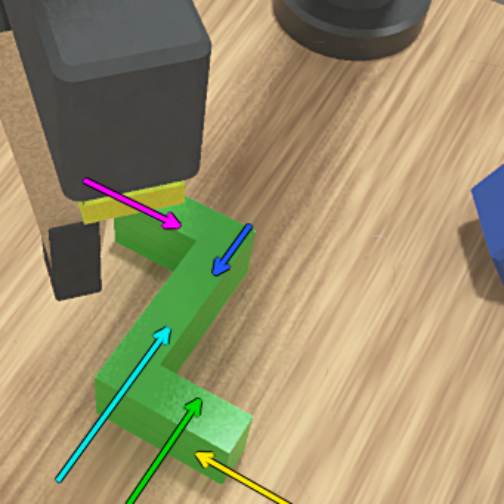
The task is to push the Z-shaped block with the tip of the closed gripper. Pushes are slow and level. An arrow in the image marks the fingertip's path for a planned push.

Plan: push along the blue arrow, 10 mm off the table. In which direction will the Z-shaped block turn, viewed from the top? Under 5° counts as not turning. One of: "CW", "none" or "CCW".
none
